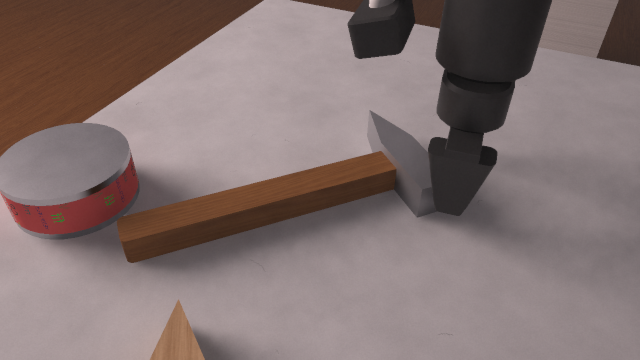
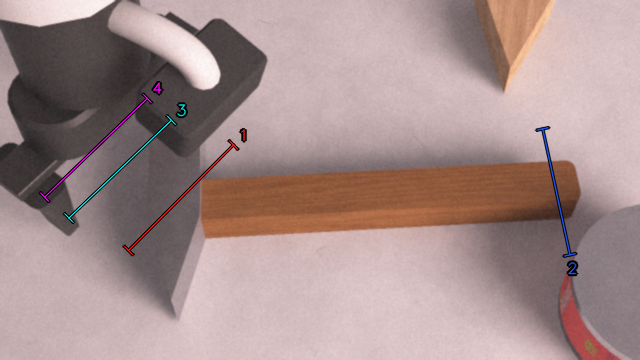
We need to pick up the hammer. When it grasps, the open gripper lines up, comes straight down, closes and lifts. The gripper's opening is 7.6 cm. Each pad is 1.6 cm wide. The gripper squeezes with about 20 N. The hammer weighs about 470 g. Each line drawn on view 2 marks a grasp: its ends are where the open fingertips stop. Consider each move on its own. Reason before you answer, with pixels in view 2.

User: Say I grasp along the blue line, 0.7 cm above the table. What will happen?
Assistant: Open fingertips: (542, 128) and (569, 254)
Way in: a finger hits the can at (598, 228).
Answer: A finger hits the can on the way in.

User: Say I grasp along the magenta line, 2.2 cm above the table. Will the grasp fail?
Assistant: Open fingertips: (44, 197) and (147, 98)
Way in: clear.
Between the pads: nothing. They close 0.6 cm to the side of it.
Answer: Yes
